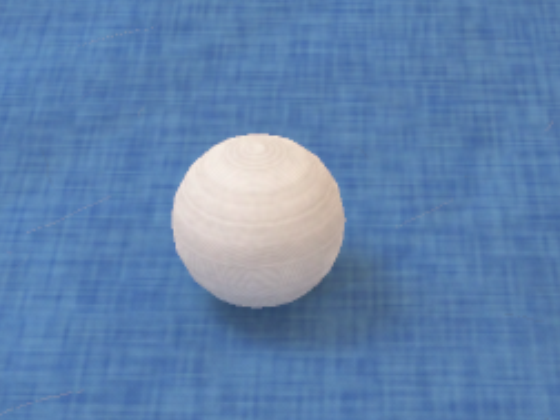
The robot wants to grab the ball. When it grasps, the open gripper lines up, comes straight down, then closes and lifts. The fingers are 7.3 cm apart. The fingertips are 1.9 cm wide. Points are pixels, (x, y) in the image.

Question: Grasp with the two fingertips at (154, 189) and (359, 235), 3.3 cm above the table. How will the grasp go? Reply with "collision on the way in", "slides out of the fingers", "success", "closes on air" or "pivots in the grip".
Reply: success
